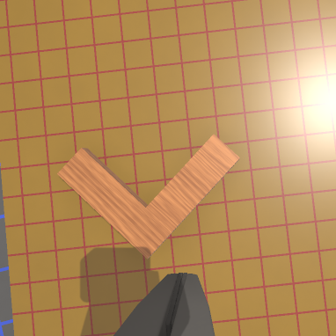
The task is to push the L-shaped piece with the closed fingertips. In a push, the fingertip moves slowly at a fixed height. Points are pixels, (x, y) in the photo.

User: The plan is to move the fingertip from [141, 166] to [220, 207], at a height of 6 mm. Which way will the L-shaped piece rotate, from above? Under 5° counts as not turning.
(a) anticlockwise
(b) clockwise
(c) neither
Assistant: b
